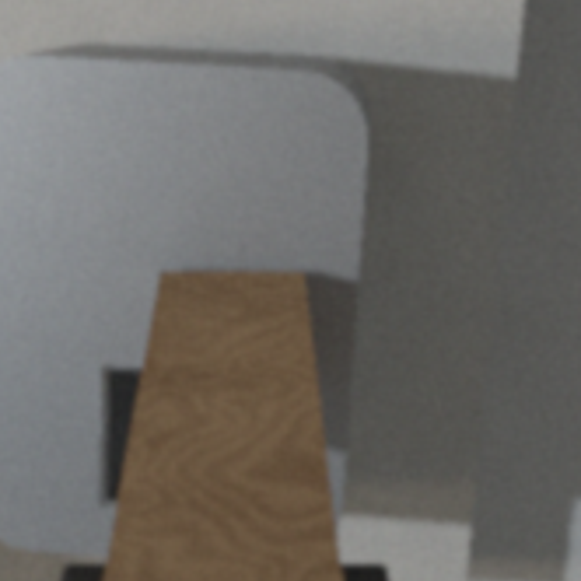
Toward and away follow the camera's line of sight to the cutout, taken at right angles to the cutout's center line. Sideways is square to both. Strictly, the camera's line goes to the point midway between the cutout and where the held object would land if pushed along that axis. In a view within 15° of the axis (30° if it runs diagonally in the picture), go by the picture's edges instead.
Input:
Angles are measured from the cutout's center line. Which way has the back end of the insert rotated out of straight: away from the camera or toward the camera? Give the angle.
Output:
Away from the camera, 3°
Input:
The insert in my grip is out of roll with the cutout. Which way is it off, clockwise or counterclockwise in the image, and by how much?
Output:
Counterclockwise, by 2°.
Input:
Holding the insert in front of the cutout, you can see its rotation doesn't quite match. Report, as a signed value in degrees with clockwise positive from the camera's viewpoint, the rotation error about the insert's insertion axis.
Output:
-2 degrees
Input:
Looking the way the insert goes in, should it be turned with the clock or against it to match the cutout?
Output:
With it
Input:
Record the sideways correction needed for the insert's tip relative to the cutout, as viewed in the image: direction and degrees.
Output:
Right, 7°
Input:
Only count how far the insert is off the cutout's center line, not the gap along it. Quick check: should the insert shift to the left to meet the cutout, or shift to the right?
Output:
It should shift to the left.
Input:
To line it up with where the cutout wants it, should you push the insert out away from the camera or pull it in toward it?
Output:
Push out
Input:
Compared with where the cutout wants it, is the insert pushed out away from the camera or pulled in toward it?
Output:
Pulled in
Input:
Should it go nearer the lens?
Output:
No
